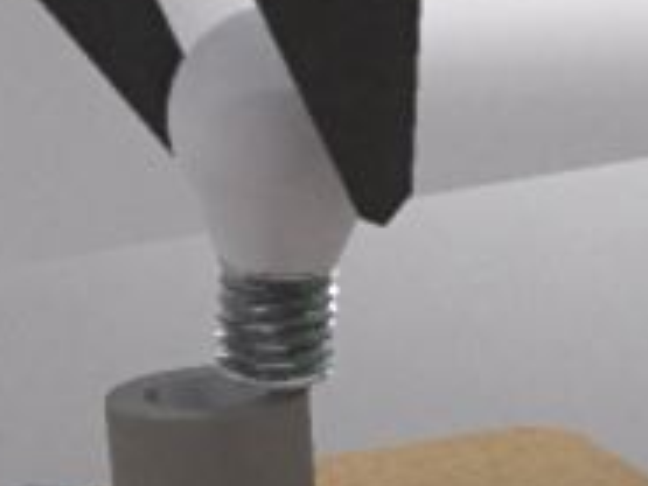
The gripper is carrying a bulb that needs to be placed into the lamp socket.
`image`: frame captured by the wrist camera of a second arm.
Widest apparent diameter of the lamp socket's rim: 126 px
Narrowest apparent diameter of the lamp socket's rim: 33 px
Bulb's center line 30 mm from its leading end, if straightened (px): [254, 111]
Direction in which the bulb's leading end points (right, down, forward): [-0.08, 0.93, 0.36]
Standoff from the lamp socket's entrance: 2 mm
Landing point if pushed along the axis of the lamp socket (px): [274, 389]
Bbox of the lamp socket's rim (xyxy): [143, 374, 269, 408]
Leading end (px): [272, 369]
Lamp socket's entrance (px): [207, 391]

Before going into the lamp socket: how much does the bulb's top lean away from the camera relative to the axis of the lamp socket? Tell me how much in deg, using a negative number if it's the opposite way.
-6

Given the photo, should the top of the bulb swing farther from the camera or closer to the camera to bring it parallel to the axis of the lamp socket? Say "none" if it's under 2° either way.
Farther
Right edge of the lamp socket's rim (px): [270, 386]
